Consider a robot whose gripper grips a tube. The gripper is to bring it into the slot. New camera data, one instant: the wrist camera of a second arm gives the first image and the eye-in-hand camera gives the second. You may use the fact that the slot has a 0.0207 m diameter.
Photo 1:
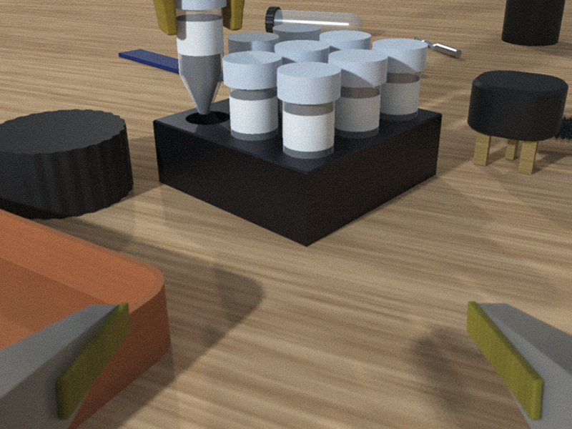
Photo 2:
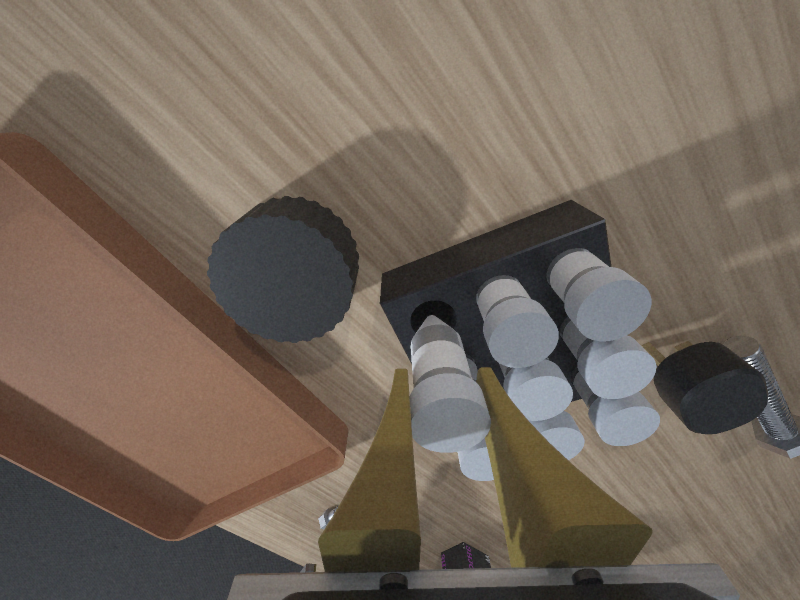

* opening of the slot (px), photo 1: (208, 117)
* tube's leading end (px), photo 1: (204, 112)
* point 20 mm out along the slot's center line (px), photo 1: (205, 74)
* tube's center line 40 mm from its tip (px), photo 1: (199, 22)
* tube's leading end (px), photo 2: (431, 320)
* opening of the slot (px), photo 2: (433, 320)
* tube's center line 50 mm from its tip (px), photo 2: (447, 408)
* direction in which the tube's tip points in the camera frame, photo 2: [-0.02, -0.51, 0.86]
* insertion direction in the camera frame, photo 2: [-0.01, -0.50, 0.87]
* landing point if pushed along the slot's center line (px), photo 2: (431, 317)
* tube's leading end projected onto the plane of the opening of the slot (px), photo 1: (204, 117)
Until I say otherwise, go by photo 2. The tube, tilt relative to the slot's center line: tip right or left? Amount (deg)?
left, 0.4 deg
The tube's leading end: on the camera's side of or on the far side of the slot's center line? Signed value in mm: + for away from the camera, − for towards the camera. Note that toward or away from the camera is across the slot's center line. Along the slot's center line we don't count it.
-1.8
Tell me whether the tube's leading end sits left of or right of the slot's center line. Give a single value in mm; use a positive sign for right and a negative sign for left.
-0.8
